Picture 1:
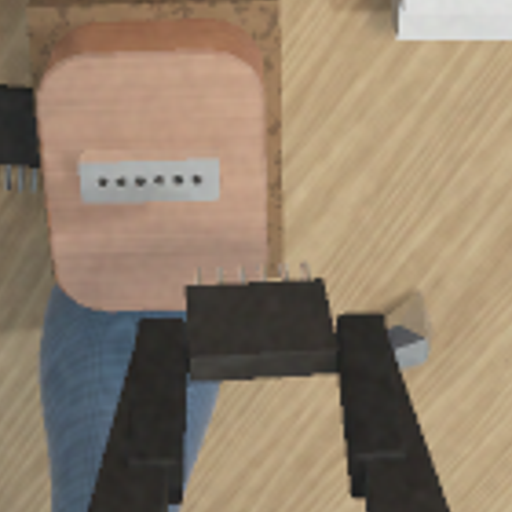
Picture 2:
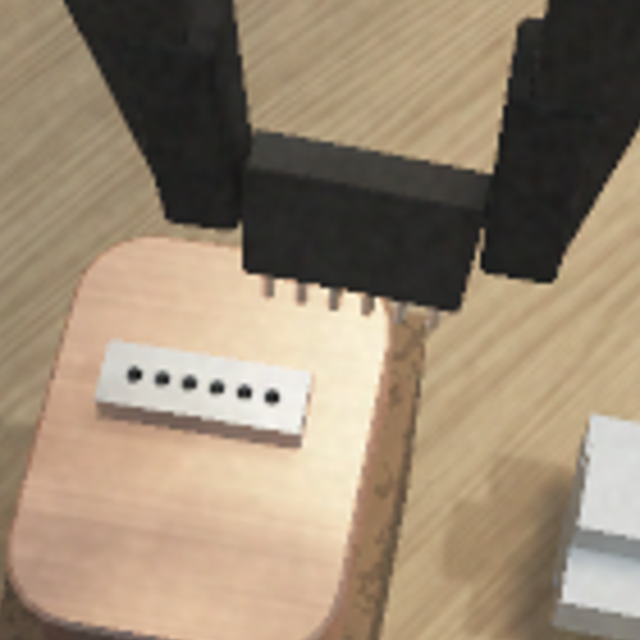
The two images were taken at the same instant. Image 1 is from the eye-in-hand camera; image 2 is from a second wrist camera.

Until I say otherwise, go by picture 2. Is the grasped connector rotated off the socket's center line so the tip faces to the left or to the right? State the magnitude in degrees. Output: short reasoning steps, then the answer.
Tip at [350, 308]
20 mm back along its center line: [363, 216]
If it were straight, that would be at [352, 212]
The difference has a component of 10.4 px to the right
At about 10.65 px/mm, that's 10.4 / 10.65 = 1.0 mm
Its rear end leans asin(1.0 / 20) = 3° that way, so its tip points to the left
So: 3° left

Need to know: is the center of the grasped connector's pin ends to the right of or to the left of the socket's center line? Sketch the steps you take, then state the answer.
Tip at [350, 308], socket at [202, 385]
Gap along the axis ≈ 30.2 mm
Pushed straight in, it lands at [347, 421]
Its miss has a component of 141.8 px to the right
Scale that way ≈ 8.15 px/mm
Offset = 141.8 / 8.15 = 17.4 mm
So: Right

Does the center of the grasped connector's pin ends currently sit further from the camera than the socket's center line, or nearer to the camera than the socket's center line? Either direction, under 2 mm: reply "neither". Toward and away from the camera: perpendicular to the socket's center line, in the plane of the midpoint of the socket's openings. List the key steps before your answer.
Picture 2: tip at [350, 308], socket at [202, 385]
Picture 1: tip at [251, 268], socket at [149, 181]
Let g be the gap along the axis, d the offset away from picture 2's camera, and s the offset to the right in picture 2
s ≈ 17.4 mm
In picture 2 it looks 5.2 mm out along the axis: 0.42 g + 0.9 d - 0.09 s = 5.2
In picture 1 it looks 11.9 mm out along the axis: 0.45 g - 0.8 d - 0.39 s = 11.9
Solving: g = 30.0 mm, d = -6.5 mm
So: Nearer

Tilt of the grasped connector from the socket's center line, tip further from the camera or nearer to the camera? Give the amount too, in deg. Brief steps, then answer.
Tip at [350, 308]
20 mm back along its center line: [363, 216]
If it were straight, that would be at [352, 212]
The difference has a component of 4.4 px nearer to the camera
At about 9.1 px/mm, that's 4.4 / 9.1 = 0.5 mm
Its rear end leans asin(0.5 / 20) = 1° that way, so its tip points further from the camera
So: 1° further
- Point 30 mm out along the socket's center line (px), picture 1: [138, 262]
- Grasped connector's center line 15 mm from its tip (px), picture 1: [257, 317]
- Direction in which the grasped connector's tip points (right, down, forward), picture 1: [-0.13, -0.47, 0.87]
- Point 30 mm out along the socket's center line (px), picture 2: [181, 269]
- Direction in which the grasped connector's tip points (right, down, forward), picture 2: [-0.07, 0.25, 0.97]
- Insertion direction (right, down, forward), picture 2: [-0.02, 0.27, 0.96]
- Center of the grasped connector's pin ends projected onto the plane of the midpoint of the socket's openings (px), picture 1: [249, 186]
